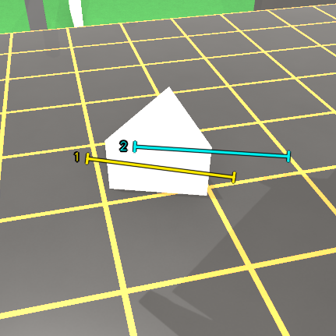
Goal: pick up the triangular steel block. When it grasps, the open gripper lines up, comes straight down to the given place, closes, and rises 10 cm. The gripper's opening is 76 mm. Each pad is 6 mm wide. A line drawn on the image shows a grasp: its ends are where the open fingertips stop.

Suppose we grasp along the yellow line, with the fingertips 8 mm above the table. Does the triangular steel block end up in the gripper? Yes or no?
Yes
